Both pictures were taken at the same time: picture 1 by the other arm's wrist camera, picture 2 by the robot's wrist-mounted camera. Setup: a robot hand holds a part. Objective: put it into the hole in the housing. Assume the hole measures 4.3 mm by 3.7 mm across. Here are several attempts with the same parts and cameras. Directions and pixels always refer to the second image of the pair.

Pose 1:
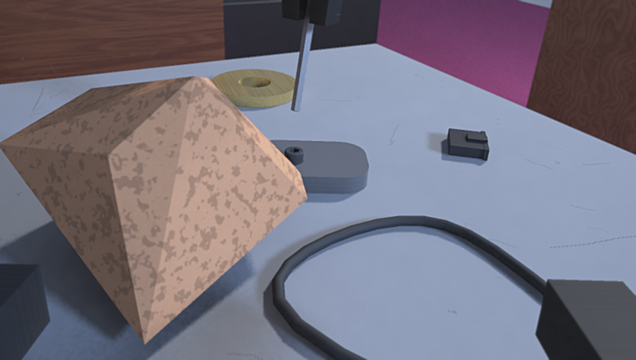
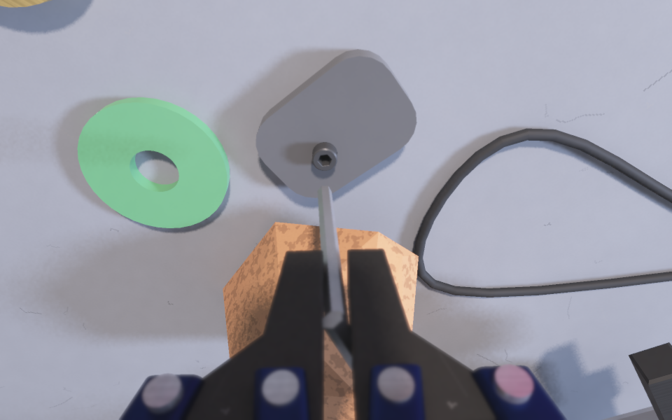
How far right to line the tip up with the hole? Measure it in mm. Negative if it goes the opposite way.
0.0

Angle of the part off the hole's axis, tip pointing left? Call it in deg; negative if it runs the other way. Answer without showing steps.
+3

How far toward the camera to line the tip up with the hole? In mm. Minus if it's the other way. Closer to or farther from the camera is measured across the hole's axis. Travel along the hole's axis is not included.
+0.1

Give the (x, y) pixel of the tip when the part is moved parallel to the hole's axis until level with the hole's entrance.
(324, 160)

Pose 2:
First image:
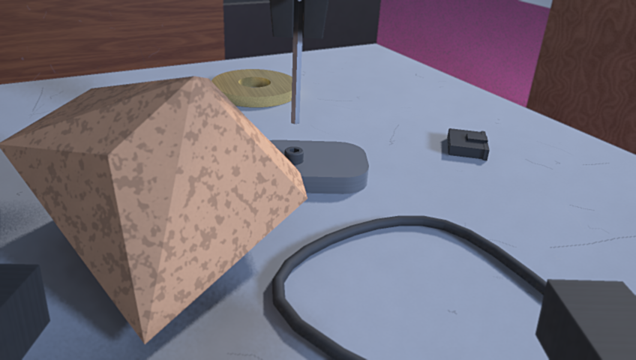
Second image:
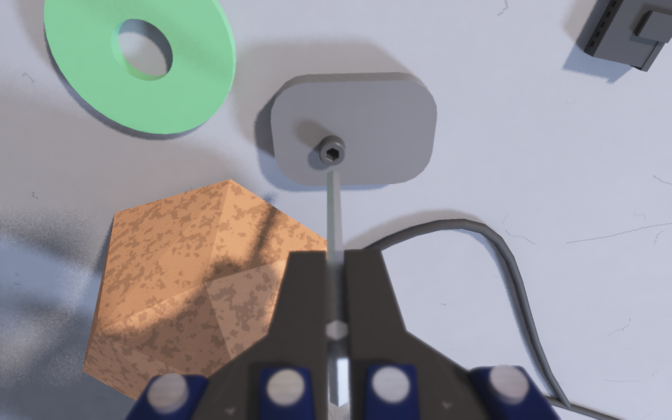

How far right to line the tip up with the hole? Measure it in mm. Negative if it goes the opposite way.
0.0

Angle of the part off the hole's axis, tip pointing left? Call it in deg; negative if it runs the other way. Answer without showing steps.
0

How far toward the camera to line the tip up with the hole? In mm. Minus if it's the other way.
0.0

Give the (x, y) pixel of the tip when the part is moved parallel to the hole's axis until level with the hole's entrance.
(332, 154)

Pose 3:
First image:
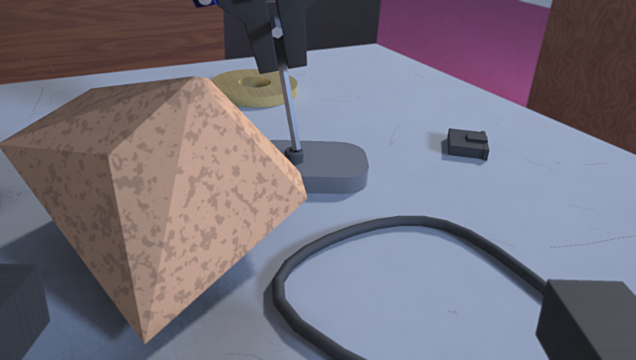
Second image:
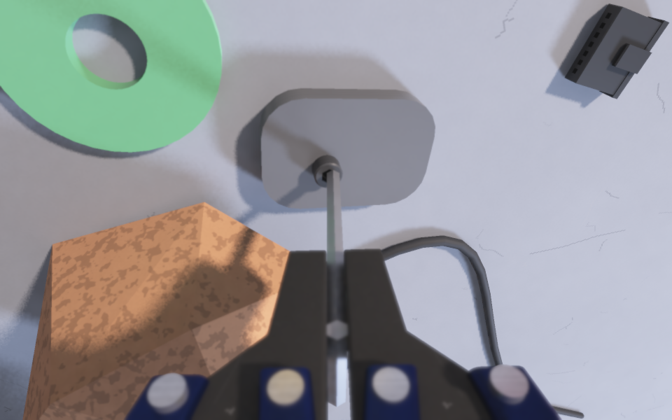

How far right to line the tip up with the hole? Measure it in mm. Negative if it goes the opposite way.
-1.1

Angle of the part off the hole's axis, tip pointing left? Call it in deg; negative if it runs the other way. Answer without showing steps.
-10

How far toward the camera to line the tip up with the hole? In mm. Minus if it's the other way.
0.0

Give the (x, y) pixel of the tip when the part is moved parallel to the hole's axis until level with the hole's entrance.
(332, 174)

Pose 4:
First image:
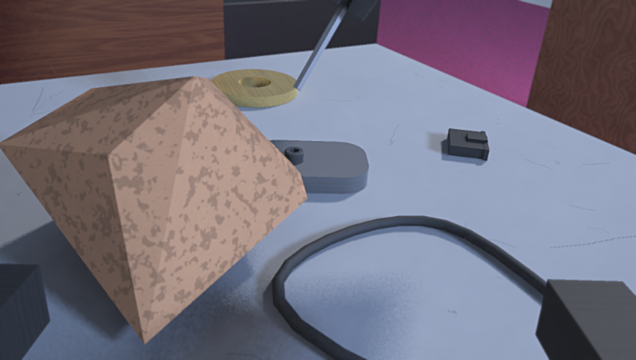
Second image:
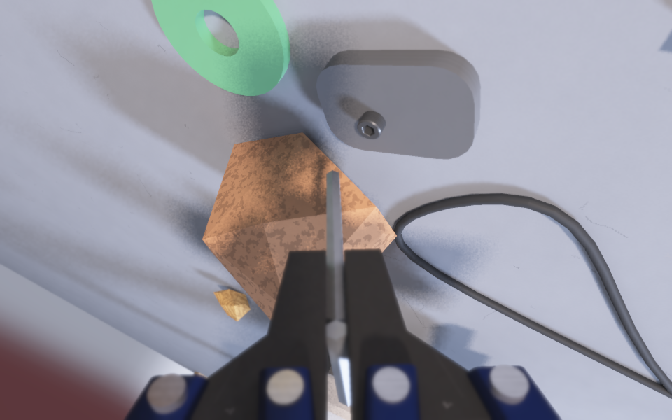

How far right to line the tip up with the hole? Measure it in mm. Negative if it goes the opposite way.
+2.7

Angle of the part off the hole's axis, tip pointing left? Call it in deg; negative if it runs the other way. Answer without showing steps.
+16

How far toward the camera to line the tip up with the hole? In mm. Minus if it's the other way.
-4.6

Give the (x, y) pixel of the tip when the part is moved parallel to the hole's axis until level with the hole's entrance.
(365, 117)

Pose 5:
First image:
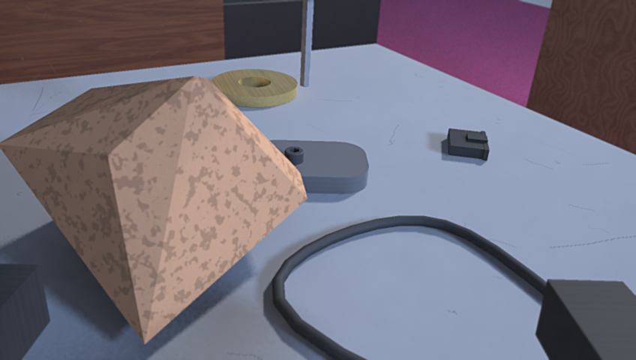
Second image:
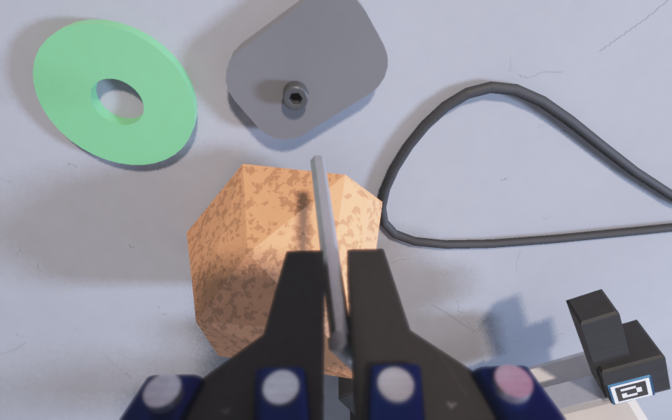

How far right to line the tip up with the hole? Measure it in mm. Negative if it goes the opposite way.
-5.9

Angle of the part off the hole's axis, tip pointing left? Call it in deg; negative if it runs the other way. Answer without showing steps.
+3

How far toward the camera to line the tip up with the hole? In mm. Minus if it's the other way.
+3.3

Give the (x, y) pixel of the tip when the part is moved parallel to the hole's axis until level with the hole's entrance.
(314, 109)

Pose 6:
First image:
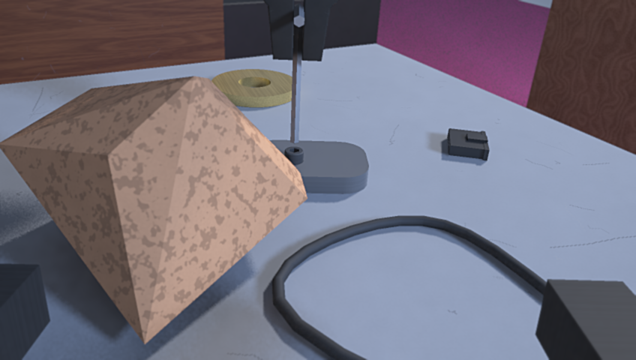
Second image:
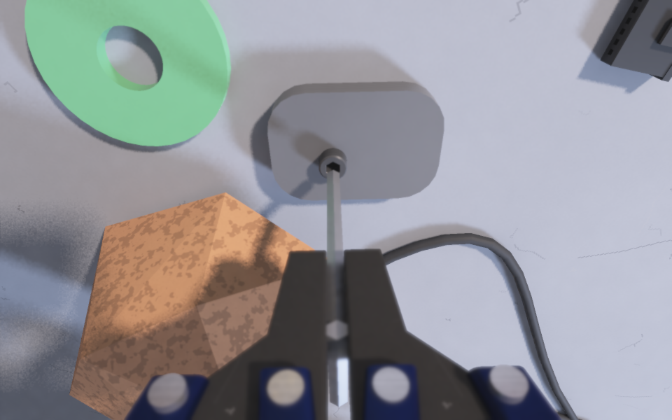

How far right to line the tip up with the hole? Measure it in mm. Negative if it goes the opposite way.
0.0

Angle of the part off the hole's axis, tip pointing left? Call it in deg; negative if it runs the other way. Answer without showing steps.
0

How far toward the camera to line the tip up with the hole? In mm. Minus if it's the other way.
0.0

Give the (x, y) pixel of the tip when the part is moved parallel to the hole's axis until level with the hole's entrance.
(332, 168)
